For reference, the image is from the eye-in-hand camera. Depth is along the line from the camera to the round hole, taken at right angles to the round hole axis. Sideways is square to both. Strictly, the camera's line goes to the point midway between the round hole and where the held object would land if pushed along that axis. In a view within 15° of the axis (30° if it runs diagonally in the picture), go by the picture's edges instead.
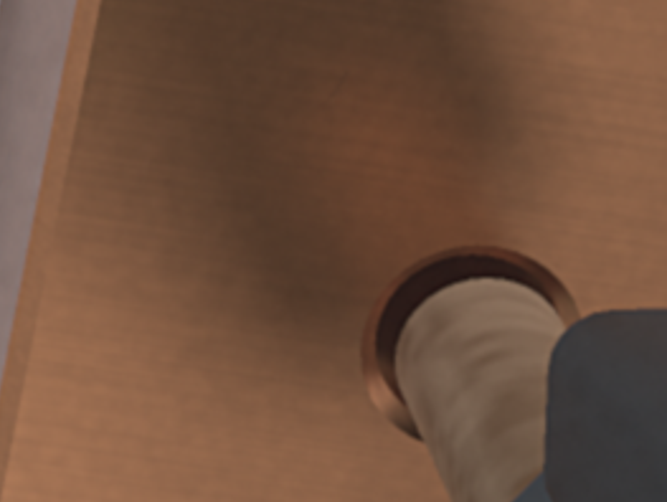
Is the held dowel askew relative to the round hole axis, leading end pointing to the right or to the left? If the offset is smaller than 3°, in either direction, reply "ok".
ok
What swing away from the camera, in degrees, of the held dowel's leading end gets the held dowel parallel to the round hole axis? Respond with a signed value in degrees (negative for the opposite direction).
1
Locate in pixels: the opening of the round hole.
(472, 349)
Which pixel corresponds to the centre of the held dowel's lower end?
(482, 358)
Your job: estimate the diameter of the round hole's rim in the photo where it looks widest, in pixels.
189
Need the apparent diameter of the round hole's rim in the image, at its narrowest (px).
170
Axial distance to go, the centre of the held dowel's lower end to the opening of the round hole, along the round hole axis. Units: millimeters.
1.1 mm
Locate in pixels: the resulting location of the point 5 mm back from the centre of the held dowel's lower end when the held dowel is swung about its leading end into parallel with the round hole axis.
(513, 417)
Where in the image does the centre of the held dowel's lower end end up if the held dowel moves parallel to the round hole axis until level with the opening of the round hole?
(475, 346)
